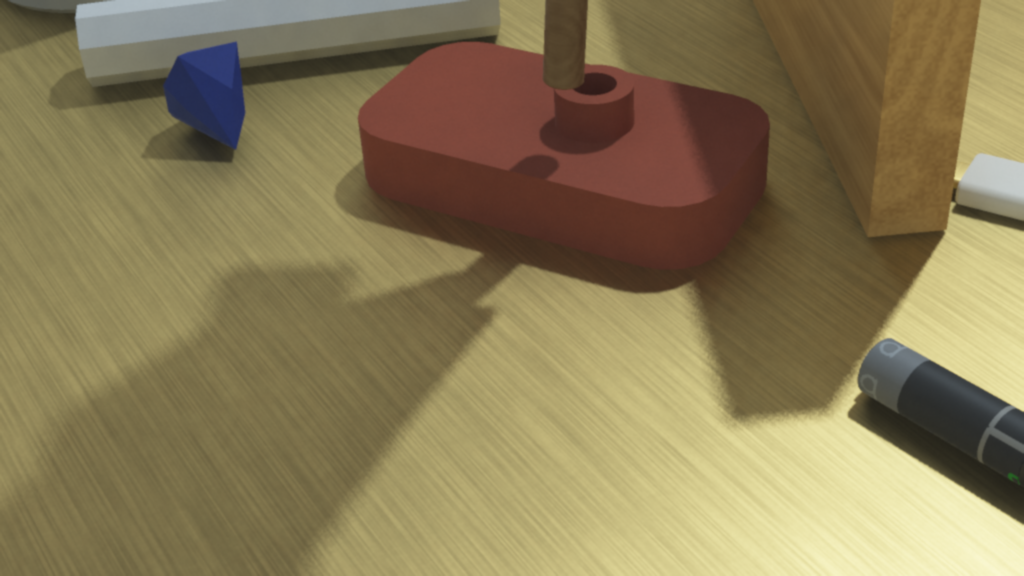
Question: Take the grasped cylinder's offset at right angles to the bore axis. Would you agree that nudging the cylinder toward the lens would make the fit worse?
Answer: Yes
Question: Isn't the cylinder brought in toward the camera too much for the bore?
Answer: Yes
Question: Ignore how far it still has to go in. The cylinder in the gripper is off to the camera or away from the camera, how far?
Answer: To the camera, 8.9 mm.
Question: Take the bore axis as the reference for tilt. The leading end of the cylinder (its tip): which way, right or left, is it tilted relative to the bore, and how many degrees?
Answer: Left, 4°
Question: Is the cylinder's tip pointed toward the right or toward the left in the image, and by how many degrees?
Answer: Toward the left, 4°
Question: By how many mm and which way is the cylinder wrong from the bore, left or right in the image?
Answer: 6.1 mm left
